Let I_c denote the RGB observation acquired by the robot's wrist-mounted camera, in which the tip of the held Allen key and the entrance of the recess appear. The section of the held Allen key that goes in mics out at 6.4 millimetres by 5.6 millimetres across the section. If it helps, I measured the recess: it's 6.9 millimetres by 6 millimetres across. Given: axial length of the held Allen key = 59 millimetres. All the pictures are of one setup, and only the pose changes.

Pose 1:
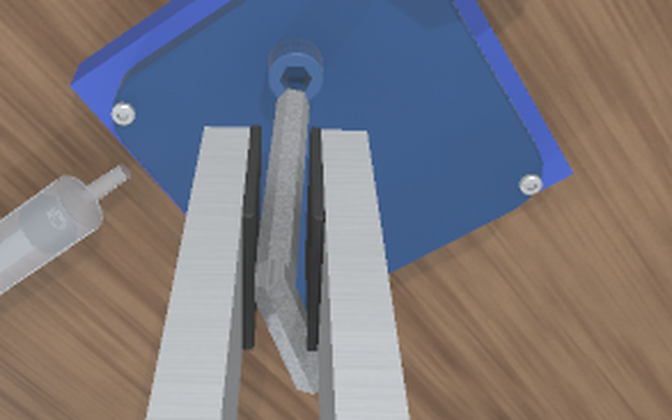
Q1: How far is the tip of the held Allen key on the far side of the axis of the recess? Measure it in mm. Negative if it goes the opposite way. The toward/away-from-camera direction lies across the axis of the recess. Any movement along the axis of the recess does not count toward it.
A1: -1
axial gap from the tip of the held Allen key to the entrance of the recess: 12 mm

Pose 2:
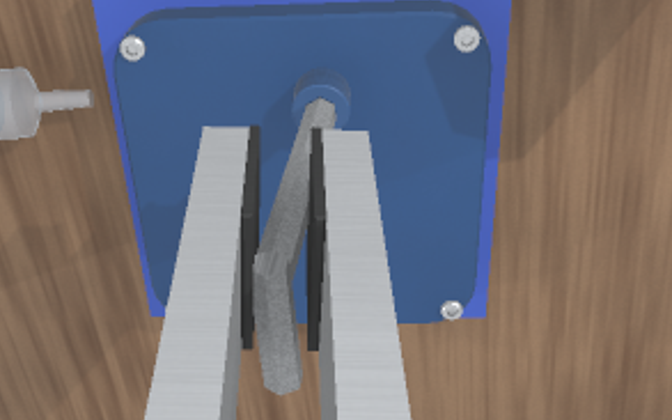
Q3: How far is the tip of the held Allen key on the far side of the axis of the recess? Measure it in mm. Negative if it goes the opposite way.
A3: -1
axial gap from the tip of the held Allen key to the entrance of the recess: 3 mm

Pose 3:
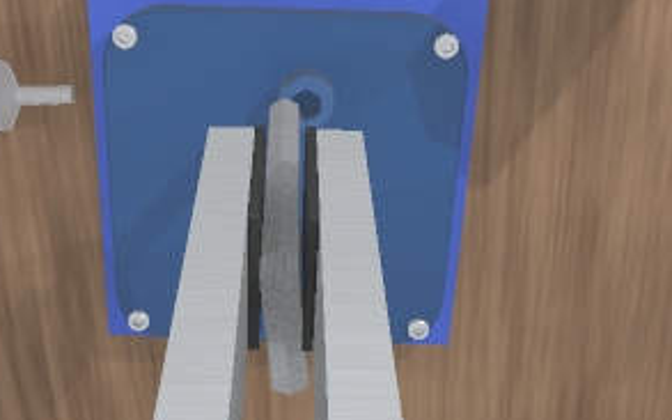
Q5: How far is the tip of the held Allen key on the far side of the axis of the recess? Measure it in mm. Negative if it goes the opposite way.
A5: -1
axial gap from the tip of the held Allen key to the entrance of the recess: 9 mm

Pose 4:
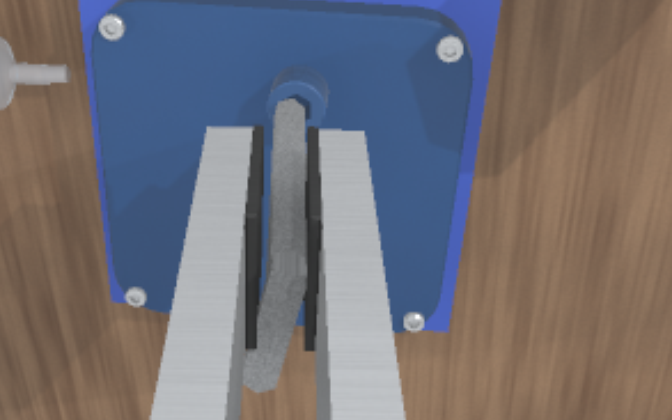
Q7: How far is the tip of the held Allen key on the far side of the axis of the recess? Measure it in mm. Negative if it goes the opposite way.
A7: +1
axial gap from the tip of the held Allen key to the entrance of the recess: 0 mm

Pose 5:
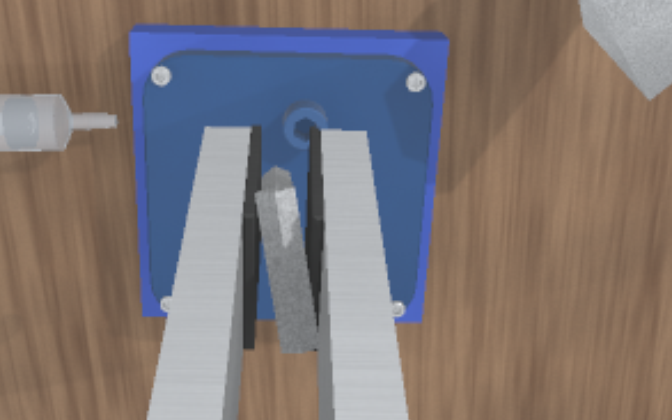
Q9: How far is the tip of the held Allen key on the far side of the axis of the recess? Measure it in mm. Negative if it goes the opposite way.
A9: -6
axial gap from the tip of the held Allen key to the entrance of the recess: 54 mm
